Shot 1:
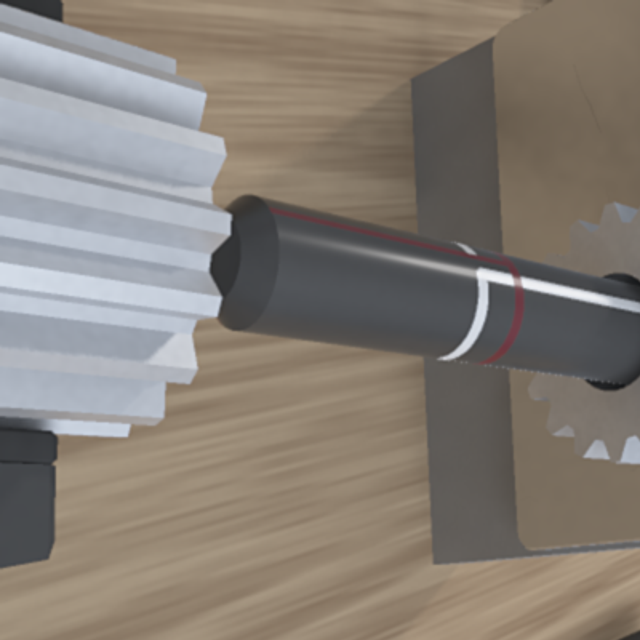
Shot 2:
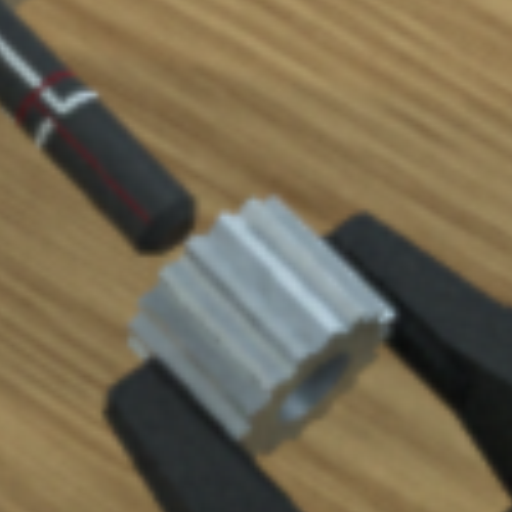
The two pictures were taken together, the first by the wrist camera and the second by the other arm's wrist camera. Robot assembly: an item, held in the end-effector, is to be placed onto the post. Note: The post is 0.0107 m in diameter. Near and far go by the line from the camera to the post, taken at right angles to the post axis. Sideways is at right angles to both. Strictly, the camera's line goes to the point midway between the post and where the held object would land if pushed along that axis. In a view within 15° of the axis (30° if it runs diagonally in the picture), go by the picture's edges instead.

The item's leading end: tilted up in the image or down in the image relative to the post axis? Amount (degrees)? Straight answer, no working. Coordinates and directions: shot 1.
0°
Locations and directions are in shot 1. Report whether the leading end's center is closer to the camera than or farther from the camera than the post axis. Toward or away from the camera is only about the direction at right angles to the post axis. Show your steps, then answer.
Shot 1: leading end at [129, 248], post at [217, 258]
Shot 2: leading end at [206, 273], post at [176, 236]
Let g be the gap along the axis, d the offset away from shot 1's camera, and s the offset downward in shot 1
s ≈ 0.4 mm
In shot 1 it looks 6.1 mm out along the axis: 0.88 g + 0.48 d = 6.1
In shot 2 it looks -0.6 mm across the axis (right is positive): -0.64 d + 0.77 s = -0.6
Solving: g = 6.2 mm, d = 1.4 mm
Answer: Farther
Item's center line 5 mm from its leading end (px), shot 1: [59, 235]
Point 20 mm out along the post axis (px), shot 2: [276, 340]
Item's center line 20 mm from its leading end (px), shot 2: [306, 378]
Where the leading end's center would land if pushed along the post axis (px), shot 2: [176, 241]
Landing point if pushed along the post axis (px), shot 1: [207, 262]
